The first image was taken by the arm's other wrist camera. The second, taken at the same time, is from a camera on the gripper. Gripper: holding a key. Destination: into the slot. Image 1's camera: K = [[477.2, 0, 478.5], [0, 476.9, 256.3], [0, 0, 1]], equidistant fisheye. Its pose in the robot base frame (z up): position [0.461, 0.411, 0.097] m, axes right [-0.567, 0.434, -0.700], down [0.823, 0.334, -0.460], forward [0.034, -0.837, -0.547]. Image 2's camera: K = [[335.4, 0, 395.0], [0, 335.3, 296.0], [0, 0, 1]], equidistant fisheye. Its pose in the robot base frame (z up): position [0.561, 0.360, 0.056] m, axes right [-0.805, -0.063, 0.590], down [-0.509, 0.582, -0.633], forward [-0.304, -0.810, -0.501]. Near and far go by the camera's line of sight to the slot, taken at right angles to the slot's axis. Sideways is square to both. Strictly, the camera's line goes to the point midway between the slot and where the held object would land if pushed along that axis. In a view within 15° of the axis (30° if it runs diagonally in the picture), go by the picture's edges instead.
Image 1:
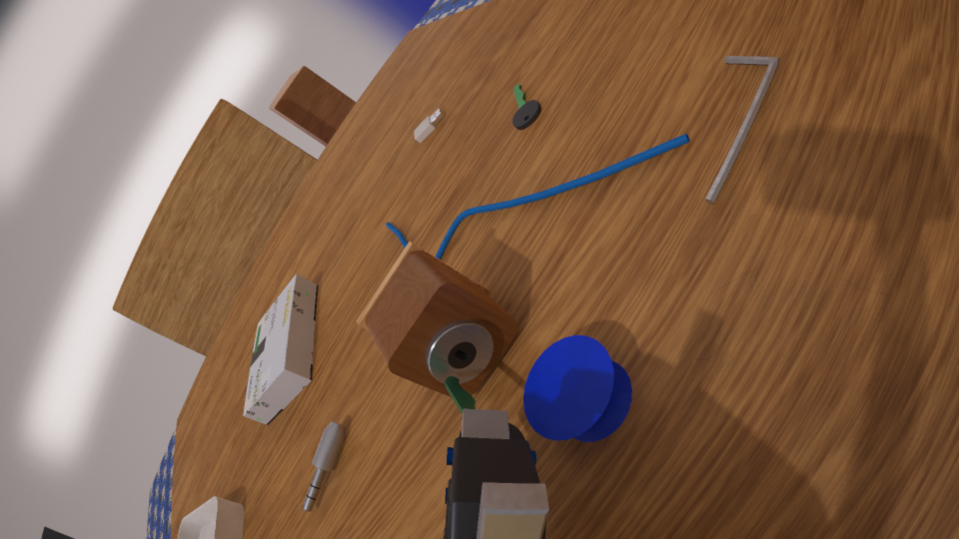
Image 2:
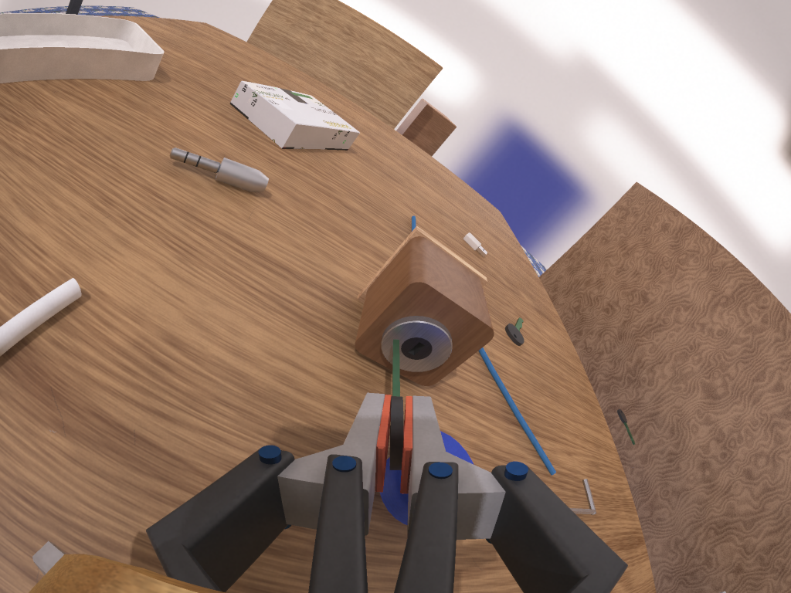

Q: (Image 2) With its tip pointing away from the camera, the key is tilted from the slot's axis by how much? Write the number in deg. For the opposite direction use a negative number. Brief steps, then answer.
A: If it were straight, the key would be seen about 43° from end-on
It's seen about 39° from end-on
Its tail end leans 43 - 39 = 4° closer to the camera, so its tip points farther from the camera
So: +4
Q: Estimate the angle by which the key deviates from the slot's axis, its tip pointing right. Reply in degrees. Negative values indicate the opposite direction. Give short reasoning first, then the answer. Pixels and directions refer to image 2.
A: Tip at [396, 341]
50 mm back along its center line: [396, 455]
If it were straight, that would be at [385, 460]
The difference has a component of 11.0 px right
At about 3.61 px/mm, that's 11.0 / 3.61 = 3.0 mm
Its tail end leans asin(3.0 / 50) = 3° that way, so its tip points left
So: -3
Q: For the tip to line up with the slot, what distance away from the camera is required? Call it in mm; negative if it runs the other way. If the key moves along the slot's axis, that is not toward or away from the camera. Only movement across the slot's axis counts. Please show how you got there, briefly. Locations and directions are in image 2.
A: Image 2: tip at [396, 341], slot at [416, 348]
Image 1: tip at [450, 378], slot at [462, 355]
Let g be the gap along the axis, d the offset away from image 2's camera, and s the offset to the right in image 2
s ≈ -8.2 mm
In image 2 it looks -2.7 mm out along the axis: 0.7 g + 0.71 d + 0.03 s = -2.7
In image 1 it looks -9.6 mm across the axis (right is positive): 0.82 d + 0.57 s = -9.6
Solving: g = 2.6 mm, d = -6.0 mm
So: +6.0
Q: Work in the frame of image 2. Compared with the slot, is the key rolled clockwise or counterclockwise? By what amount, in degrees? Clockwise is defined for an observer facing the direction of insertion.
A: 35° counterclockwise
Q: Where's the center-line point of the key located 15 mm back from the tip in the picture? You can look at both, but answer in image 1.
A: [463, 398]
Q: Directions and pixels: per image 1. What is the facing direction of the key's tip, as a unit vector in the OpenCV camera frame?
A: [-0.37, -0.28, 0.89]
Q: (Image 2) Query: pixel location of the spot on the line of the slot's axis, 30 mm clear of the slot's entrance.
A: [415, 410]
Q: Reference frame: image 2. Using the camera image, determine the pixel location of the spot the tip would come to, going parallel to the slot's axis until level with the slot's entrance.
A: [396, 336]
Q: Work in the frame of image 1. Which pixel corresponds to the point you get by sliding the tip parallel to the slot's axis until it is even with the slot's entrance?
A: [447, 375]
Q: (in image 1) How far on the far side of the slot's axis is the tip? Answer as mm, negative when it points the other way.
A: +3.7
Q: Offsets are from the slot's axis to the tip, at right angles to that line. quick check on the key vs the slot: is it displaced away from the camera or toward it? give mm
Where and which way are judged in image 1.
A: away from the camera, 3.7 mm
